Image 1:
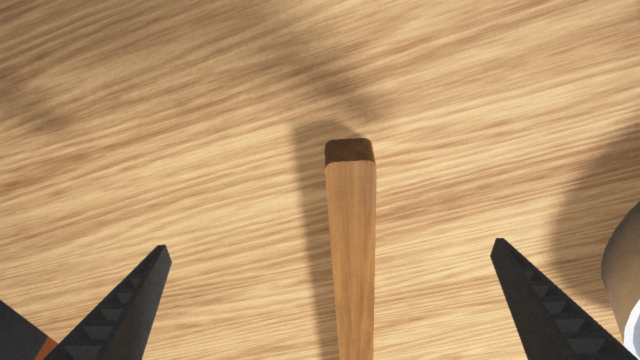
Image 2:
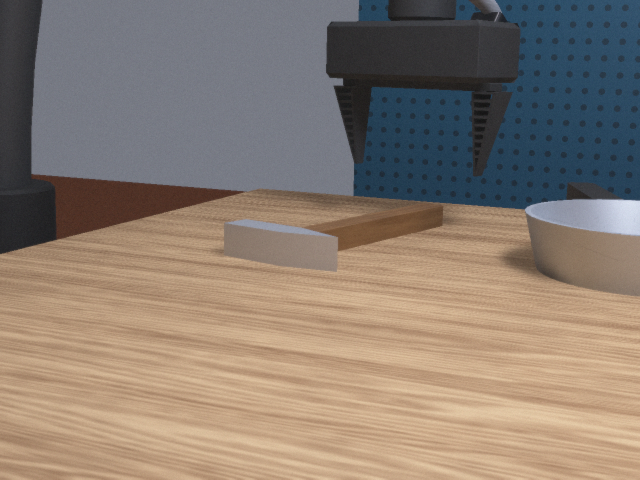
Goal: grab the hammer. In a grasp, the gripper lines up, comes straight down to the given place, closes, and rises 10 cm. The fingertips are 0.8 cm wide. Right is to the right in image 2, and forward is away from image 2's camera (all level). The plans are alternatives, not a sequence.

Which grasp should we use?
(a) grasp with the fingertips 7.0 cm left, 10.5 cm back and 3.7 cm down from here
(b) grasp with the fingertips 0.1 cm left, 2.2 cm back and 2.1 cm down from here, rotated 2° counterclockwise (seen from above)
(a)

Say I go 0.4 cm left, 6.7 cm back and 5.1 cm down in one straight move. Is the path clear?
No.
